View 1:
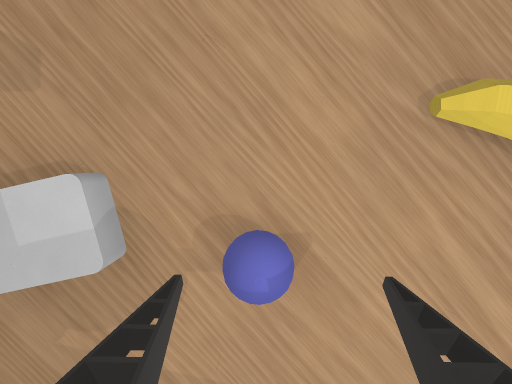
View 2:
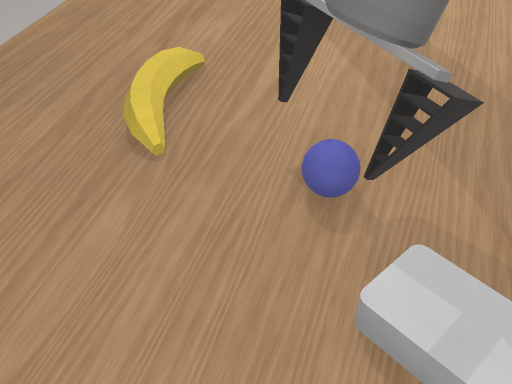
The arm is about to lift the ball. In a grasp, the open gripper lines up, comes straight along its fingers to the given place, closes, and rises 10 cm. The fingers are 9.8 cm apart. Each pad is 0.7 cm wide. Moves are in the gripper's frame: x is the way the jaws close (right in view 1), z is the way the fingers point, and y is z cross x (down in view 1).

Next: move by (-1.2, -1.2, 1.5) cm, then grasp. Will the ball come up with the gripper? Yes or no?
No

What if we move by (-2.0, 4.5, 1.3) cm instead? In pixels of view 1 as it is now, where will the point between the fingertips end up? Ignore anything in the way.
(244, 314)

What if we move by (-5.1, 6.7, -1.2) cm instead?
(191, 376)
